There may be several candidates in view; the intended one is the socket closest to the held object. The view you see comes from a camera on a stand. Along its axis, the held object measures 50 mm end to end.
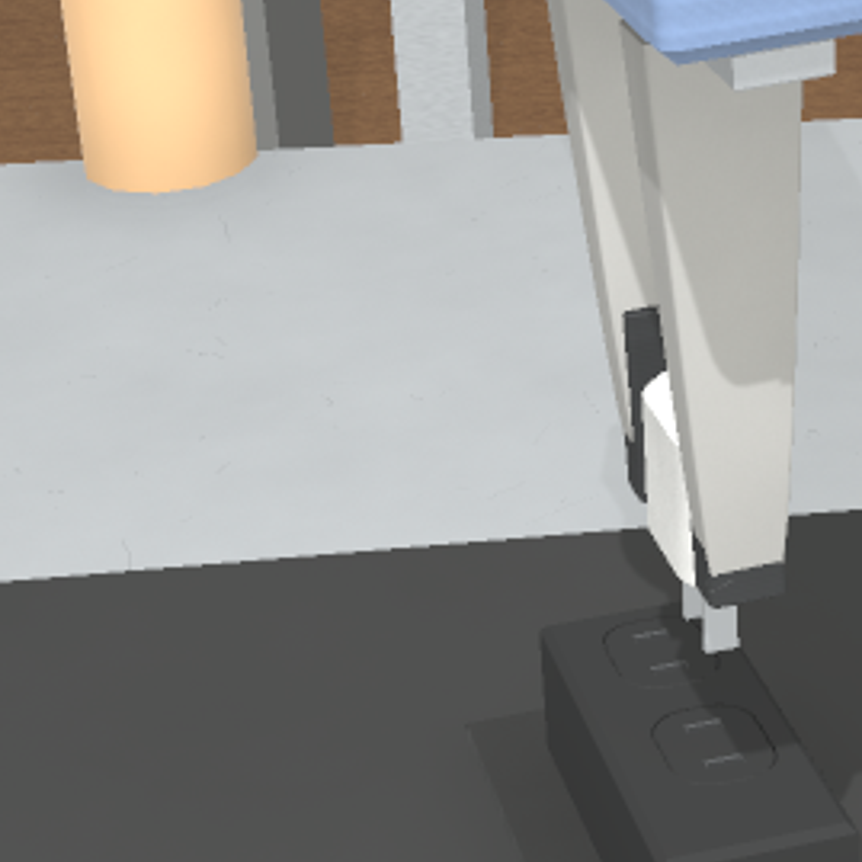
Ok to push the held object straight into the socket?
Yes. It's lined up and straight, so push it straight in.
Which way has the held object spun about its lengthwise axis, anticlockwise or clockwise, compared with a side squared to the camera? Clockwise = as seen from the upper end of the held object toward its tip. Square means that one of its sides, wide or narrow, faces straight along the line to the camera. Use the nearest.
anticlockwise
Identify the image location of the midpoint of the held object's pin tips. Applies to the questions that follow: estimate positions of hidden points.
(710, 632)
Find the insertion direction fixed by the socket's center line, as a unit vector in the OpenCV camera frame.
[0.06, 0.89, 0.44]
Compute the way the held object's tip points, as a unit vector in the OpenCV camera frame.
[0.06, 0.89, 0.44]
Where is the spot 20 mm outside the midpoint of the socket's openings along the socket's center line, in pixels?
(711, 656)
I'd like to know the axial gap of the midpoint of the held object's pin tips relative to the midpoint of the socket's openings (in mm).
25.4 mm
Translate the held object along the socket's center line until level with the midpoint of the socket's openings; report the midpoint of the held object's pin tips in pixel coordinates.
(714, 743)
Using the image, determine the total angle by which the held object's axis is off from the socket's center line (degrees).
0.0°
